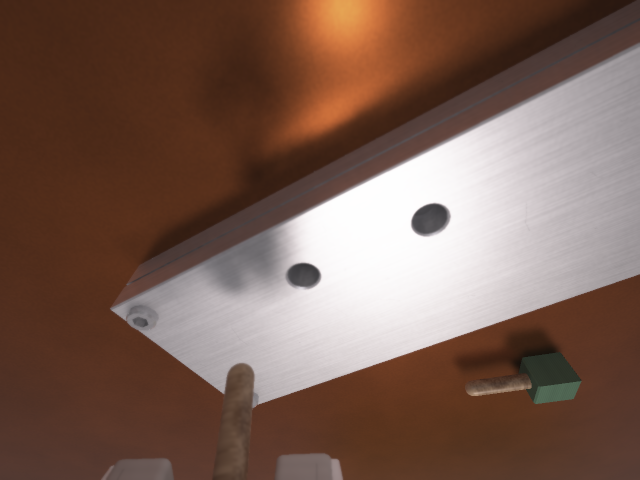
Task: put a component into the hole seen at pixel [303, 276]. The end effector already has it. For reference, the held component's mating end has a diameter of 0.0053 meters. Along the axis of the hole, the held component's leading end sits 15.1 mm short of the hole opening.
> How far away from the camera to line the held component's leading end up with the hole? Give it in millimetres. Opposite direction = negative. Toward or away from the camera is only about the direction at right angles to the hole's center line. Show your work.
Tip at (241, 365), hole at (303, 276)
Gap along the axis ≈ 15.1 mm
Pushed straight in, it lands at (252, 309)
Its miss has a component of 37.2 px away from the camera
Scale that way ≈ 3.17 px/mm
Offset = 37.2 / 3.17 = 11.7 mm
So: -11.7
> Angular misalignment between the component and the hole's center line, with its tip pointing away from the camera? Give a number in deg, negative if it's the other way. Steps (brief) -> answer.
Tip at (241, 365)
10 mm back along its center line: (236, 416)
If it were straight, that would be at (232, 415)
The difference has a component of 0.7 px away from the camera
At about 2.93 px/mm, that's 0.7 / 2.93 = 0.2 mm
Its tail end leans asin(0.2 / 10) = 1° that way, so its tip points towards the camera
So: -1
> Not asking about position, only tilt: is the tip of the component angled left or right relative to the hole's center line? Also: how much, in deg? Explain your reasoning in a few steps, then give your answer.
Tip at (241, 365)
10 mm back along its center line: (236, 416)
If it were straight, that would be at (232, 415)
The difference has a component of 4.2 px right
At about 5.81 px/mm, that's 4.2 / 5.81 = 0.7 mm
Its tail end leans asin(0.7 / 10) = 4° that way, so its tip points left
So: left, 4 degrees
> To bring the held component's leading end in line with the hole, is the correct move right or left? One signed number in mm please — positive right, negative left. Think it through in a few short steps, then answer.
Tip at (241, 365), hole at (303, 276)
Gap along the axis ≈ 15.1 mm
Pushed straight in, it lands at (252, 309)
Its miss has a component of 46.8 px left
Scale that way ≈ 4.37 px/mm
Offset = 46.8 / 4.37 = 10.7 mm
So: 10.7
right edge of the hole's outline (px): (319, 278)
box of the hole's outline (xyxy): [287, 264, 319, 288]
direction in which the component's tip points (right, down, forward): [-0.10, -0.59, 0.80]
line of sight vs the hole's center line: 41 degrees
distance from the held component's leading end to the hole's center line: 15.9 mm
